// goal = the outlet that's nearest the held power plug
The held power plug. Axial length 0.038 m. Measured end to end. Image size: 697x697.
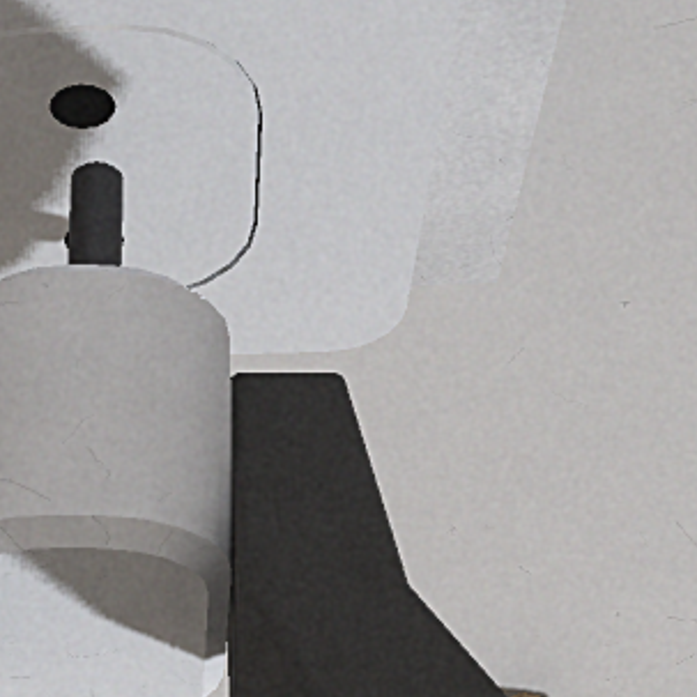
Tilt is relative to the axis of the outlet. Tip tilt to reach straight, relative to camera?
3° away from the camera.
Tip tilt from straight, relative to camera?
3° toward the camera.
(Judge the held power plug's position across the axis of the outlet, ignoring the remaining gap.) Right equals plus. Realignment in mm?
-1.1 mm
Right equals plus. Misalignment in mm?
1.1 mm
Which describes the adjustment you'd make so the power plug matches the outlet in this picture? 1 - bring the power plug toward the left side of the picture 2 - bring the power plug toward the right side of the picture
1
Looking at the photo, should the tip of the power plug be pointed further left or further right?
It should be pointed further left.
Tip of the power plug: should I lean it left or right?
Left.
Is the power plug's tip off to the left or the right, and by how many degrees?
The right, 2°
